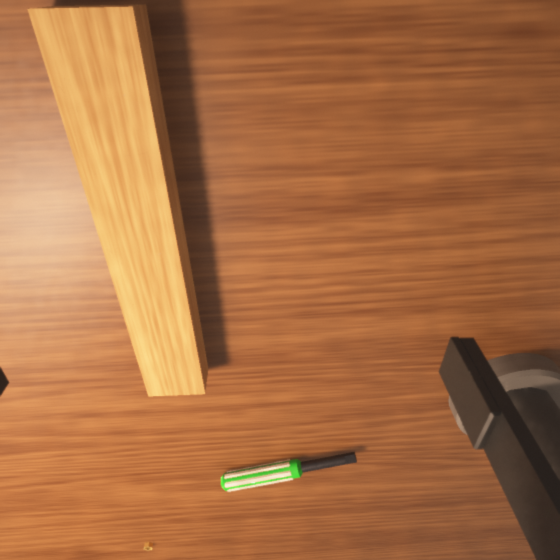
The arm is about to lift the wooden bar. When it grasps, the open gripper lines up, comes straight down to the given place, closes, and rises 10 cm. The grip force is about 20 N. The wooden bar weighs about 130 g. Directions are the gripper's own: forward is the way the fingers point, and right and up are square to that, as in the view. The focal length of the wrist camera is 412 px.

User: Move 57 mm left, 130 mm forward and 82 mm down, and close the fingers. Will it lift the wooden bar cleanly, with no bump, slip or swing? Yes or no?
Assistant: Yes

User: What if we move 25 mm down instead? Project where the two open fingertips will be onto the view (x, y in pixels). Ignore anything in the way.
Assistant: [35, 426] and [422, 415]

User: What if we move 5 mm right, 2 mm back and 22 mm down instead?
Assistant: [46, 428] and [444, 416]
